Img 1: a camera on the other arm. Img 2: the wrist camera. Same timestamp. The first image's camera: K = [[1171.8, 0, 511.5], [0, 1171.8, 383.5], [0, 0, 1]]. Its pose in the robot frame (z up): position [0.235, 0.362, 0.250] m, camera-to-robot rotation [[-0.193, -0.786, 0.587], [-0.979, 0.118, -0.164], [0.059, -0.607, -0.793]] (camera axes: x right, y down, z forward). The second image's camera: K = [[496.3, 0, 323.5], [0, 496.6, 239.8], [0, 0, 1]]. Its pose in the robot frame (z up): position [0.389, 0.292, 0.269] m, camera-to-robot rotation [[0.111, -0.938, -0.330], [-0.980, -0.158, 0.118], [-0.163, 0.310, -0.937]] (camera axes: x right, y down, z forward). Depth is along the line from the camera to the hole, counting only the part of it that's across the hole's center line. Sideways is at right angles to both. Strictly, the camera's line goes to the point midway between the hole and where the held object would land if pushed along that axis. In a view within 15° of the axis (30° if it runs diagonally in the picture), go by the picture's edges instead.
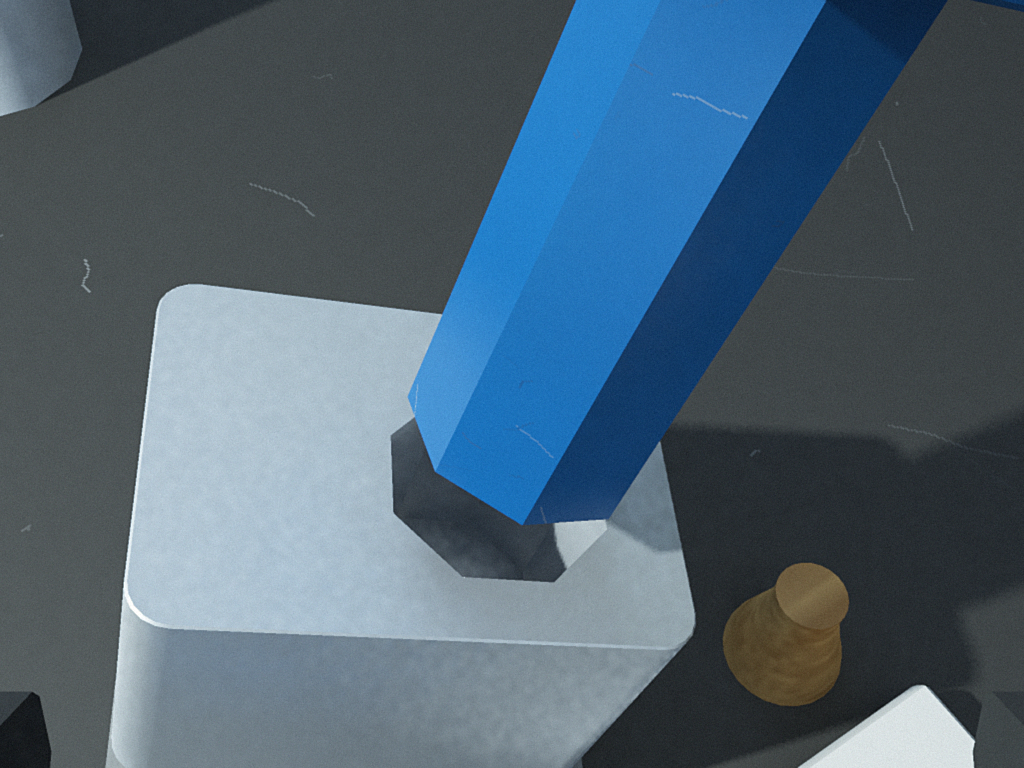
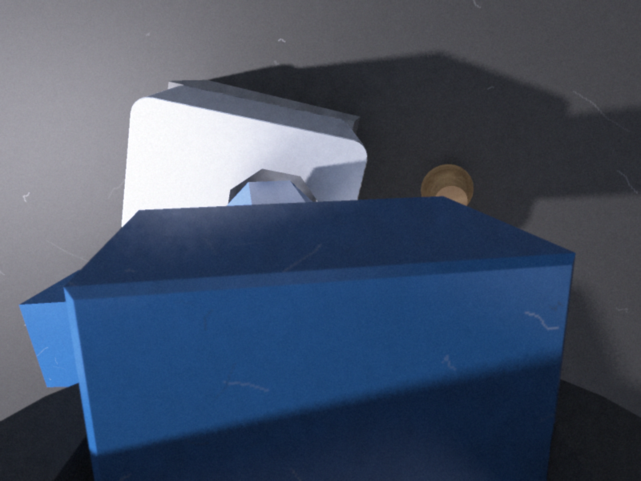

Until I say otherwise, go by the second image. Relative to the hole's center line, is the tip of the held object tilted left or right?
left
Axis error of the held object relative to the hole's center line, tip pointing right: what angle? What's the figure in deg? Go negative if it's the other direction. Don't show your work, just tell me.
-5
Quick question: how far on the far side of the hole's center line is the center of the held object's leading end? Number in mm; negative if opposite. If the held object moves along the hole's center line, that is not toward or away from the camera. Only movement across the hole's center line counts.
0
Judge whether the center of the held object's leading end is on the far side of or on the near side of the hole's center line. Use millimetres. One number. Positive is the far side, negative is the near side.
0
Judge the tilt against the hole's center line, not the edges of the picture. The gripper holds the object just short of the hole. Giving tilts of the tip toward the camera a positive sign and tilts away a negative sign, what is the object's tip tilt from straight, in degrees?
-7°
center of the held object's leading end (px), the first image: [525, 430]
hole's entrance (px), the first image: [499, 482]
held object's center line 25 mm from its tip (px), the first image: [590, 310]
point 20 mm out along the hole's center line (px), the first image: [536, 409]
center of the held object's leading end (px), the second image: [271, 229]
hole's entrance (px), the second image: [273, 216]
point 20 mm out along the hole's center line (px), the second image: [271, 234]
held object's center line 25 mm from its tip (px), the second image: [276, 248]
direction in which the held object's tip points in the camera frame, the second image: [-0.17, -0.25, 0.95]
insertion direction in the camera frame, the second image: [-0.06, -0.36, 0.93]
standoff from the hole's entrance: 15 mm
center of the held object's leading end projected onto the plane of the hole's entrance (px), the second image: [272, 216]
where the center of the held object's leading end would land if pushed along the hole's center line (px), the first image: [498, 482]
